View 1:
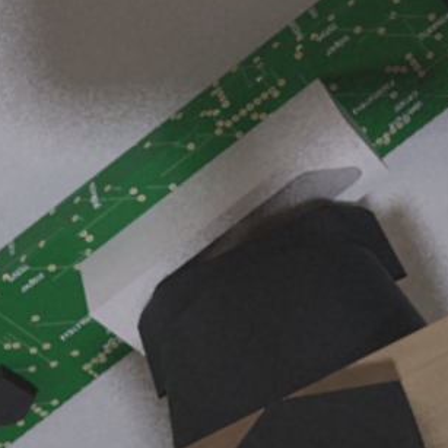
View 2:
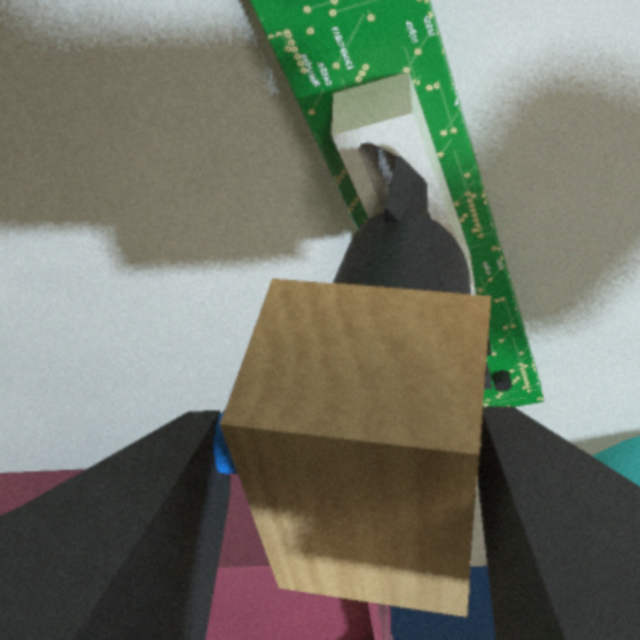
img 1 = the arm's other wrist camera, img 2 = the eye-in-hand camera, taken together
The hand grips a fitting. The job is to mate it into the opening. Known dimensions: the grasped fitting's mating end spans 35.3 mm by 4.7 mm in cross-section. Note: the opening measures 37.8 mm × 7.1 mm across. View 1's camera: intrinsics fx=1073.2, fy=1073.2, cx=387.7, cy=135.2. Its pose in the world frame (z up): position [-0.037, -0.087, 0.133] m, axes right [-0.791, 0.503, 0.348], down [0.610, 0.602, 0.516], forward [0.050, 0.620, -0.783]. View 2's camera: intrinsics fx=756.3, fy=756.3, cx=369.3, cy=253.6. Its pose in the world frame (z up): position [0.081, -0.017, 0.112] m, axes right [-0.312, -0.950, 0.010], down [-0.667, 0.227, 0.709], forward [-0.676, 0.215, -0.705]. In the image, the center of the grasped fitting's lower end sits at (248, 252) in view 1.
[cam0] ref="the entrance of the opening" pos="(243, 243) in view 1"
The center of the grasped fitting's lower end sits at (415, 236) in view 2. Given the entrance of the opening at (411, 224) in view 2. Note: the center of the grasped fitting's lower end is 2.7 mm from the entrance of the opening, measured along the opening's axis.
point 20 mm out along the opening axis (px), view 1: (283, 339)
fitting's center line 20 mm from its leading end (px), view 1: (296, 368)
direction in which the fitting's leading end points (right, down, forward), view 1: [-0.38, -0.64, 0.66]
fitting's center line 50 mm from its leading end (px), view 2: (363, 518)
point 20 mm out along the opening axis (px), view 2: (418, 315)
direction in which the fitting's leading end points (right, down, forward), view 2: [0.17, -0.70, 0.70]
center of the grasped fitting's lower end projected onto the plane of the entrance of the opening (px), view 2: (414, 225)
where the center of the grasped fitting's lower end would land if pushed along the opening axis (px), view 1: (243, 240)

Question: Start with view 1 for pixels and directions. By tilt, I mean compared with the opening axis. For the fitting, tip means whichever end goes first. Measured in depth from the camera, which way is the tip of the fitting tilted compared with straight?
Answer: Toward the camera

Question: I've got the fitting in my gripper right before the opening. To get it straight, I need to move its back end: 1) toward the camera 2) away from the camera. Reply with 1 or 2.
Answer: 1

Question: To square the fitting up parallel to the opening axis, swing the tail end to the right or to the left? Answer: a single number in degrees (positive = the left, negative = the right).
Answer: 0

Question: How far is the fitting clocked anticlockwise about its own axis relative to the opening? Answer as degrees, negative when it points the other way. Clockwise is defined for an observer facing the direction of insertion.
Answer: -15

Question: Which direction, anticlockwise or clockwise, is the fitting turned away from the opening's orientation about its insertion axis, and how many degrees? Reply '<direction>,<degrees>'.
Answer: clockwise,15

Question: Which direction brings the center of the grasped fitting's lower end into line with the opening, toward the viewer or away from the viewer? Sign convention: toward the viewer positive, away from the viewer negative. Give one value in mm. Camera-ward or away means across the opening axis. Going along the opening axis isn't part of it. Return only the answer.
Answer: -1

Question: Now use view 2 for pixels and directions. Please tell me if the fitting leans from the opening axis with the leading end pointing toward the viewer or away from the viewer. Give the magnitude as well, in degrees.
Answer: away, 1 degree
